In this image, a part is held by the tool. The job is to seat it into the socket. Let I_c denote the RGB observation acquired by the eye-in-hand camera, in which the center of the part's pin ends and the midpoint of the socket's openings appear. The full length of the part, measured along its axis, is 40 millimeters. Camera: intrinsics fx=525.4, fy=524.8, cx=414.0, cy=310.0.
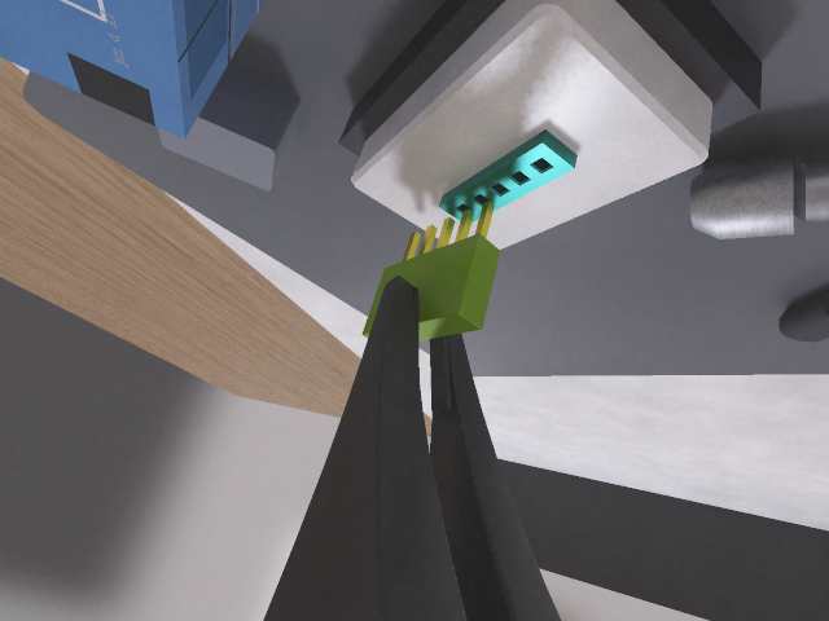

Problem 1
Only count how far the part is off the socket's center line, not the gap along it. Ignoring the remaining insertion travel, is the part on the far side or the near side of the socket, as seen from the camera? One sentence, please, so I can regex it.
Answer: It is on the far side.
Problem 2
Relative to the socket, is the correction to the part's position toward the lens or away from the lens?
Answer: Toward the lens
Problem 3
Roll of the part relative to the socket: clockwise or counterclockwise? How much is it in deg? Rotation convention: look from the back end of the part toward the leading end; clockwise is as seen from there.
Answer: 9° clockwise
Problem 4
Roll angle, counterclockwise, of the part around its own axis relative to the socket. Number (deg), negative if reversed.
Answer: -9
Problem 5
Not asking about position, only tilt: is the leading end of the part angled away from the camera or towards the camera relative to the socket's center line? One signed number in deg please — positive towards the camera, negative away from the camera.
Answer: -3
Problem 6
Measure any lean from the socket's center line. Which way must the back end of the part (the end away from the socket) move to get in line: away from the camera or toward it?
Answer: Away from the camera
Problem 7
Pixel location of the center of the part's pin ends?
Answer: (449, 220)
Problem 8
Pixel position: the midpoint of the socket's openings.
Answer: (499, 189)
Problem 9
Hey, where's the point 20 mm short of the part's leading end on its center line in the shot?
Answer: (434, 273)
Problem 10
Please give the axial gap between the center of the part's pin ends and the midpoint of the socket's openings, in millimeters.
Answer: 1.0
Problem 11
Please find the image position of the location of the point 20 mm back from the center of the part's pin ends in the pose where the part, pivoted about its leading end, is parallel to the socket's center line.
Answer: (433, 275)
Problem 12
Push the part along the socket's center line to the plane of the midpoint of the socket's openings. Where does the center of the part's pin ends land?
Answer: (450, 217)
